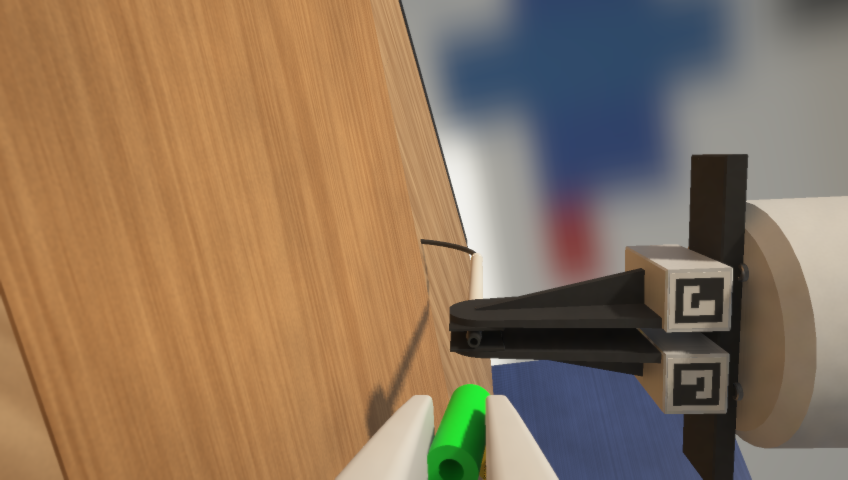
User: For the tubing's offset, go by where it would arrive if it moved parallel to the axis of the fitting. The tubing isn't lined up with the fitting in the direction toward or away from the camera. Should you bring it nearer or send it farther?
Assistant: Nearer
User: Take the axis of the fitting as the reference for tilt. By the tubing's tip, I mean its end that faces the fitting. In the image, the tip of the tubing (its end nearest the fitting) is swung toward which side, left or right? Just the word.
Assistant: right
